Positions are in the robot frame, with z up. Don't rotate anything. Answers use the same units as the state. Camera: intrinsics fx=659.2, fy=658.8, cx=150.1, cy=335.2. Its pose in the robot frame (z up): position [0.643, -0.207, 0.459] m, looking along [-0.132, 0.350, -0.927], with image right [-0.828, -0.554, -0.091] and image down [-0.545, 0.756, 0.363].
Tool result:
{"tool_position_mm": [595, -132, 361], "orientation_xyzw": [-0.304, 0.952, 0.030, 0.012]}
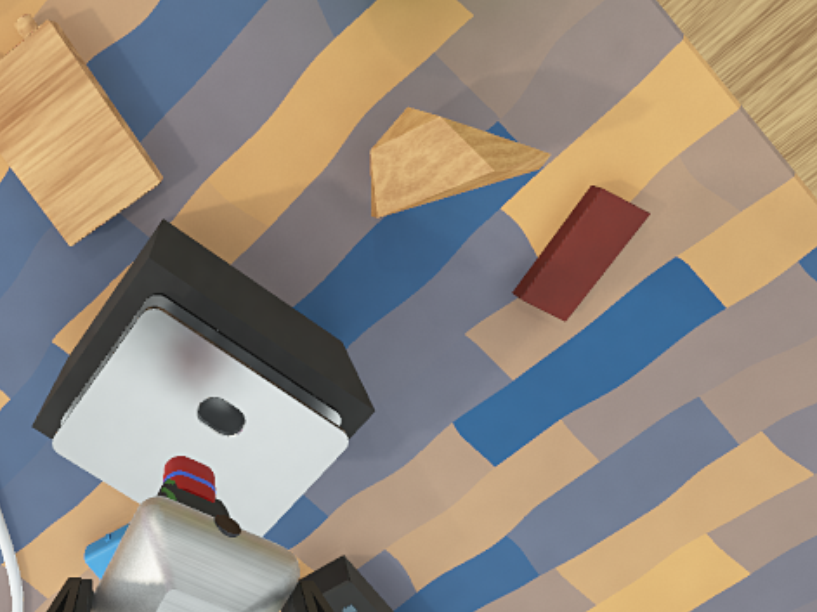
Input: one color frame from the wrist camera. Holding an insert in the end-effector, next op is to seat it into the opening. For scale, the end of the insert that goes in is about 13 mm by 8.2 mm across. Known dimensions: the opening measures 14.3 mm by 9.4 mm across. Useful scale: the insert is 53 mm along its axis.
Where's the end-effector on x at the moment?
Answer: 595
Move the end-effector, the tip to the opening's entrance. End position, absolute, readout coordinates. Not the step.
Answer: [589, -137, 332]
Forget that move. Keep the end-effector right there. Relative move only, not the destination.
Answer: [0, 0, 0]
